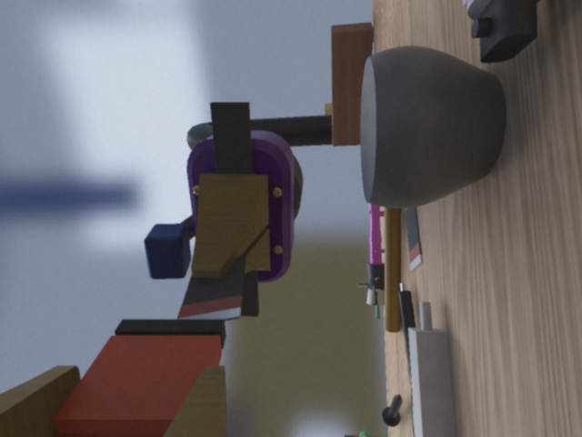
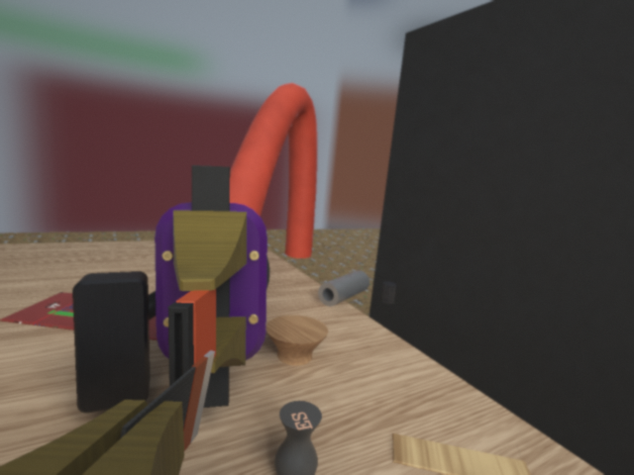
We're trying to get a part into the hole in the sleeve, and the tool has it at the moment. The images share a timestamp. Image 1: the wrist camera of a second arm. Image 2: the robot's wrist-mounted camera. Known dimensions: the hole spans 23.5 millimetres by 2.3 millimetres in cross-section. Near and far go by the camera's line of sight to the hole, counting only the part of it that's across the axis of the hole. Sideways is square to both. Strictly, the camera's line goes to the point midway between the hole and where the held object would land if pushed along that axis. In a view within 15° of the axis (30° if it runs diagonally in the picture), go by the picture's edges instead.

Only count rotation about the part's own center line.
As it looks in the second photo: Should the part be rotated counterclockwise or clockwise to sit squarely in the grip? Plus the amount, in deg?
11° counterclockwise
